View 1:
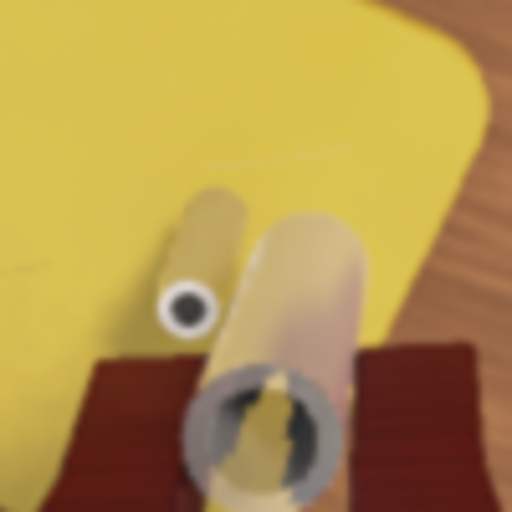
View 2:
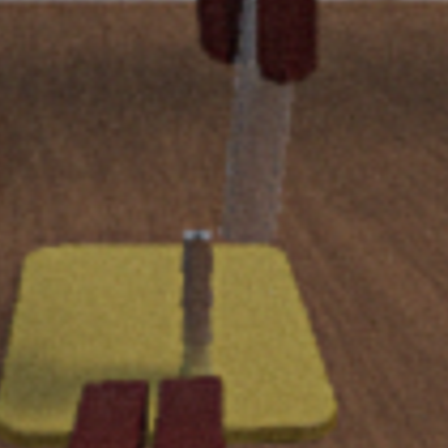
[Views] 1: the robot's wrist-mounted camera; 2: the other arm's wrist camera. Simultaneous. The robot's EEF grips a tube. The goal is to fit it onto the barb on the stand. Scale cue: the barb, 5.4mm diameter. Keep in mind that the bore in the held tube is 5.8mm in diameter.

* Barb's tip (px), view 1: [188, 309]
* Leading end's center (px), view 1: [310, 268]
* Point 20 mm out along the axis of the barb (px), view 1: [159, 405]
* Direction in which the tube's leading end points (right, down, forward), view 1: [0.00, -0.17, 0.98]
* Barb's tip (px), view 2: [197, 235]
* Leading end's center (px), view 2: [247, 237]
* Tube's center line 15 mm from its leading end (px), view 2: [258, 140]
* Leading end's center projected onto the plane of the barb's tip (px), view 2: [247, 249]
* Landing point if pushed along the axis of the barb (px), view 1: [311, 261]

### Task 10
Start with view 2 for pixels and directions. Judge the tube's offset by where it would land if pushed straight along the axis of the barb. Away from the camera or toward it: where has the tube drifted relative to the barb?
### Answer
Toward it

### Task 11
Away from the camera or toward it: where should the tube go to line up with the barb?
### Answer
Away from it

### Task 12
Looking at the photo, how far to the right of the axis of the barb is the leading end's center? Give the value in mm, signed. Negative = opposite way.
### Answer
7.7

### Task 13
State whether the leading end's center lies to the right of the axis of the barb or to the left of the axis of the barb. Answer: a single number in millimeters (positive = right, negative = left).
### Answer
7.7

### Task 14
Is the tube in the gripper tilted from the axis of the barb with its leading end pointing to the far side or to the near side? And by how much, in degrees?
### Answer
3 degrees to the near side

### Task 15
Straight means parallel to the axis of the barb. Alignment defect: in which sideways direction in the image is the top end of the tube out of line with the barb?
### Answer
Right

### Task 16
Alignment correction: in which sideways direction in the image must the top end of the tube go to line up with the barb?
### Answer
Left

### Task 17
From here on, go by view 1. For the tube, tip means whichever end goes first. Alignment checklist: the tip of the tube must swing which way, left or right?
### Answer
left

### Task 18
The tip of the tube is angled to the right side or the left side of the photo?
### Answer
It is angled to the right side.
